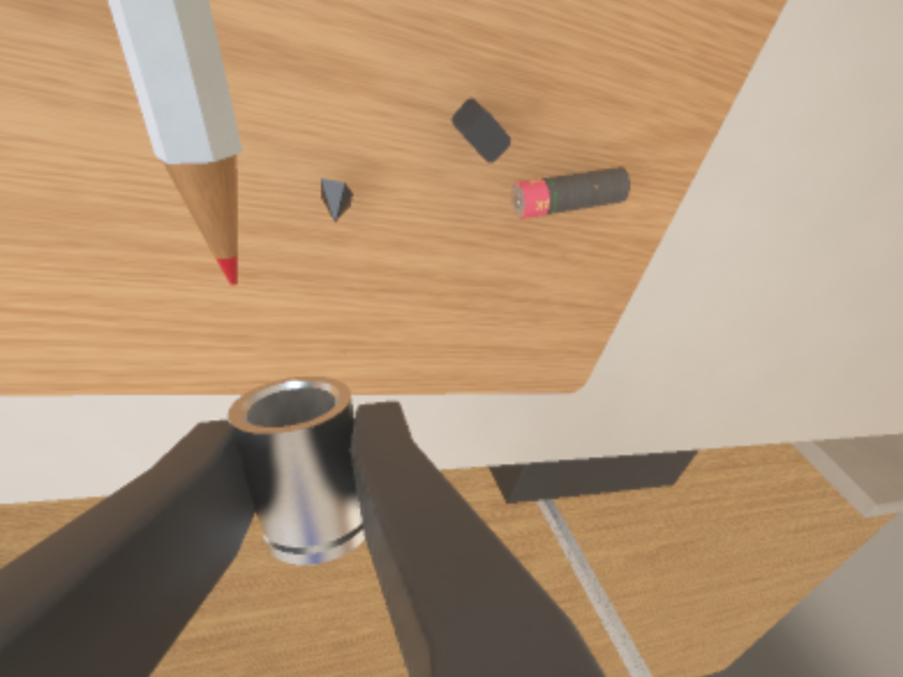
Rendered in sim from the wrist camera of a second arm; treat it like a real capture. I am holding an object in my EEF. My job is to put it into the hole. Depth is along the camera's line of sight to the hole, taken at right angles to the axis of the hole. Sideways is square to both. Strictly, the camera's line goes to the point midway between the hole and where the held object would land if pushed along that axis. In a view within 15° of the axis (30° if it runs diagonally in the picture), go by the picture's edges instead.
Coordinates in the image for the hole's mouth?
(290, 402)
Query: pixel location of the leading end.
(233, 284)
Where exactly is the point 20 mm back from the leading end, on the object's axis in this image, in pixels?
(193, 129)
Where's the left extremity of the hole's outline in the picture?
(245, 412)
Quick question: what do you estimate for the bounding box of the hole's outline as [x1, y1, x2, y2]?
[245, 383, 334, 424]
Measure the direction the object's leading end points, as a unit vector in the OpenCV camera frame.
[0.01, 0.80, 0.60]
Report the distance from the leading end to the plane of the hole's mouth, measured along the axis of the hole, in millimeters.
28
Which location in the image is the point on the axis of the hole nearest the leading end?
(255, 253)
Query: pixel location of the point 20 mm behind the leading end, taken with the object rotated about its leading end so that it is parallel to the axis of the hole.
(193, 126)
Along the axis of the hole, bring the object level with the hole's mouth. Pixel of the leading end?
(276, 450)
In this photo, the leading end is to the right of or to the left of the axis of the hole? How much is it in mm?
4 mm left
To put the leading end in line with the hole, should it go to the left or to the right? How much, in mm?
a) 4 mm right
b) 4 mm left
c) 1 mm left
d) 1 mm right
a
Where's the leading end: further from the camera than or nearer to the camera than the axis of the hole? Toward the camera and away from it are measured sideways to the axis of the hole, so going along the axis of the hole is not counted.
nearer
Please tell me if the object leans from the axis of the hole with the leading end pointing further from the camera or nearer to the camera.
further
